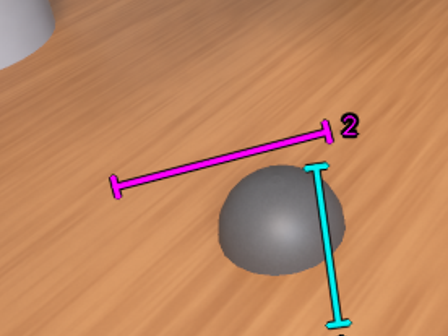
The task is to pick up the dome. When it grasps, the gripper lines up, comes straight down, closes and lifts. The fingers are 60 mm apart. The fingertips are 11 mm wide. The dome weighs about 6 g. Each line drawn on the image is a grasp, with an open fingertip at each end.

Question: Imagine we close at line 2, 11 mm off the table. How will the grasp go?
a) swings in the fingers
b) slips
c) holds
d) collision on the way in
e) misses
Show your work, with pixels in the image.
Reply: Open fingertips: [115, 187] and [327, 131]
Way in: clear.
Between the pads: nothing. They close 4 mm to the side of it.
Answer: e
